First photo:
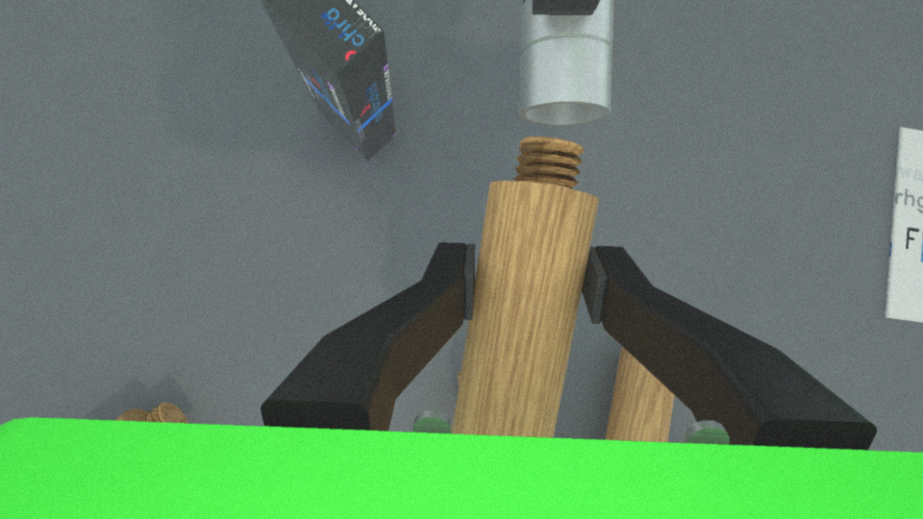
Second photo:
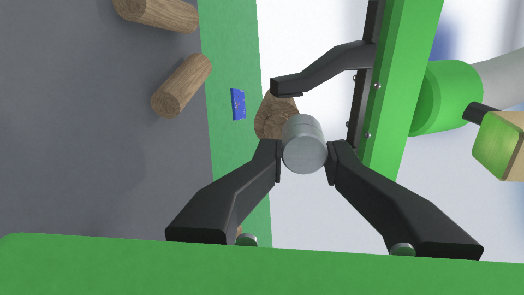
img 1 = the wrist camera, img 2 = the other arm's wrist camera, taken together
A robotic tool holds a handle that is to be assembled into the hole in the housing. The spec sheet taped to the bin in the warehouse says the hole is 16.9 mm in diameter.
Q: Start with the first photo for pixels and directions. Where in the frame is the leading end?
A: (551, 144)
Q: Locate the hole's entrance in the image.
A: (564, 114)
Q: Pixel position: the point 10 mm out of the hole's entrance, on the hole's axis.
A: (562, 160)
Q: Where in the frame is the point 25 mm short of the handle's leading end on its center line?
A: (534, 246)
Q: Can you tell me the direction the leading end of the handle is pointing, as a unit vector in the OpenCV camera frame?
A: [0.16, -0.99, -0.05]
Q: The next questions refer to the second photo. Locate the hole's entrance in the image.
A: (301, 132)
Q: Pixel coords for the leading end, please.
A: (277, 130)
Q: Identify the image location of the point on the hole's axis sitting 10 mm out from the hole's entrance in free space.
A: (300, 125)
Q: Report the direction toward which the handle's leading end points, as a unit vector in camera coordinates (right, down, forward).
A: [-0.05, 0.33, -0.94]
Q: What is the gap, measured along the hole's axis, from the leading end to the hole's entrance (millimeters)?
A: 4
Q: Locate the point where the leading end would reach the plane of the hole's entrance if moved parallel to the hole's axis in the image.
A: (277, 133)
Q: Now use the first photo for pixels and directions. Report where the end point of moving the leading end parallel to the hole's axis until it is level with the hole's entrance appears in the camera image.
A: (552, 128)
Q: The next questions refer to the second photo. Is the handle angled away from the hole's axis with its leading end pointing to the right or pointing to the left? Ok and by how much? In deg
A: 1° right
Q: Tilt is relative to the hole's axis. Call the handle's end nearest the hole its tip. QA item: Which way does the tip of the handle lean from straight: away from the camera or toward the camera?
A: The tip leans 8° toward the camera.
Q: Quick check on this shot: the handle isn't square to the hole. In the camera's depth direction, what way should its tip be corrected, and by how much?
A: Away from the camera, 8°
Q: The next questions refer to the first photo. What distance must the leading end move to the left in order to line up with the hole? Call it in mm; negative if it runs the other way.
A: -3
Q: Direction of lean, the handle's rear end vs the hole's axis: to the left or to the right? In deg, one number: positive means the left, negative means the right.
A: 8
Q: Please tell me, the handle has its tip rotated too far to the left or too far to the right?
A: Too far to the right.
